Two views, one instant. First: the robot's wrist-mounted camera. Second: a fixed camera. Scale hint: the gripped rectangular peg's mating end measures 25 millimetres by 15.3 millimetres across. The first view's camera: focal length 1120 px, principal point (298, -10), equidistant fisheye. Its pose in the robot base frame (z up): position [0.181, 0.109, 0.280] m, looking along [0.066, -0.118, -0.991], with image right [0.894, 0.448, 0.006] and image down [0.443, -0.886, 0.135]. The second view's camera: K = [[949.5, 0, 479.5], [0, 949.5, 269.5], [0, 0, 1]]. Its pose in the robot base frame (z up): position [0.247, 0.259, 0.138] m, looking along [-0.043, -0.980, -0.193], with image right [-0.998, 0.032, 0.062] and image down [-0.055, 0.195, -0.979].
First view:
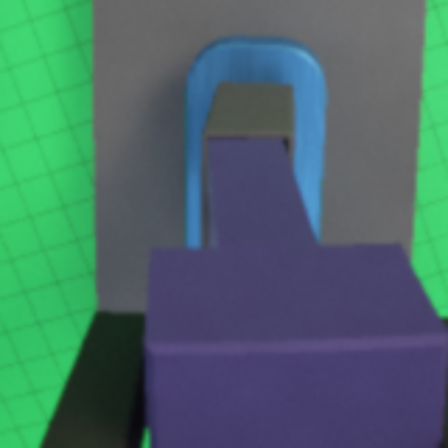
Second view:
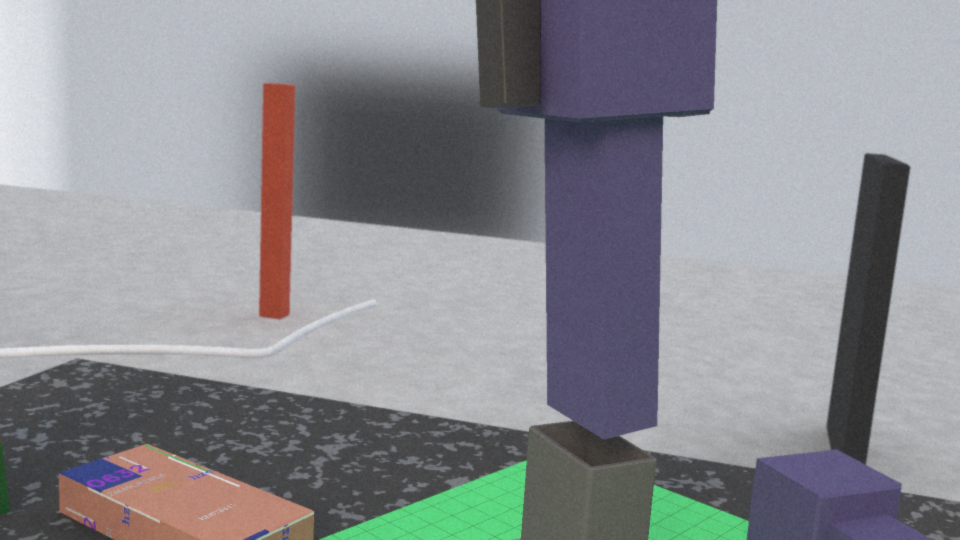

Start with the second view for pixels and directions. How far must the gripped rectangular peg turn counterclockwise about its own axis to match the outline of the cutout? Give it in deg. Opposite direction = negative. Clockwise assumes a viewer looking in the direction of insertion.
-1
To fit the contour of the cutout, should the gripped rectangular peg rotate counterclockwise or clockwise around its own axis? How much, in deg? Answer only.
Clockwise, 1°
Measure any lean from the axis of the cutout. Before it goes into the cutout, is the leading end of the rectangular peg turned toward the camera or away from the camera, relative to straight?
away
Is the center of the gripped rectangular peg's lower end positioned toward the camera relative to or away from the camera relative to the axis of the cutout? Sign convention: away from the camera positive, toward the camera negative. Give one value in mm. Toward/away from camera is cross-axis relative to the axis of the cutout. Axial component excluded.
-2
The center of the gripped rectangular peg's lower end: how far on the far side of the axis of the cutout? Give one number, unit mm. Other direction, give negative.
-2
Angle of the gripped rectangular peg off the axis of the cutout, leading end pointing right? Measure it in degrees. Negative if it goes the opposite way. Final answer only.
5
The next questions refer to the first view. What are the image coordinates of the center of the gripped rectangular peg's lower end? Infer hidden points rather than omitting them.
(244, 196)
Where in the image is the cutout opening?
(246, 198)
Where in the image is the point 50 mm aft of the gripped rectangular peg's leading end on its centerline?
(262, 292)
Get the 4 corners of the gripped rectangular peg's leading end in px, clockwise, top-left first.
(207, 139), (282, 138), (281, 252), (208, 253)
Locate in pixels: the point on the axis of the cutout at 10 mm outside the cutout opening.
(244, 213)
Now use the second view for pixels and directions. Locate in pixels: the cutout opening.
(590, 441)
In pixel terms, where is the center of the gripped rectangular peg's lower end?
(600, 415)
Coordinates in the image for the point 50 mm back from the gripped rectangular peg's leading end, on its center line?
(601, 214)
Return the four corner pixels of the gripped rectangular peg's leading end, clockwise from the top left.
(547, 404), (597, 393), (657, 426), (604, 439)
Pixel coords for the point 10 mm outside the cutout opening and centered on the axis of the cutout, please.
(594, 403)
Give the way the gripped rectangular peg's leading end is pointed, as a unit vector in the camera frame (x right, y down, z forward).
[0.03, 0.97, 0.24]
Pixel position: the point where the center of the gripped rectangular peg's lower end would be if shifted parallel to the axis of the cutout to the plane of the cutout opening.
(597, 445)
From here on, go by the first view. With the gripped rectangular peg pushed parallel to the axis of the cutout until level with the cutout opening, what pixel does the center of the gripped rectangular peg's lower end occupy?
(246, 185)
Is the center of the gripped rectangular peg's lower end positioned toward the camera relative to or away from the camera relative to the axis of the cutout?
Toward
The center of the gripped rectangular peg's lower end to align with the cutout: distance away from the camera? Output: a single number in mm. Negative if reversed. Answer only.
3
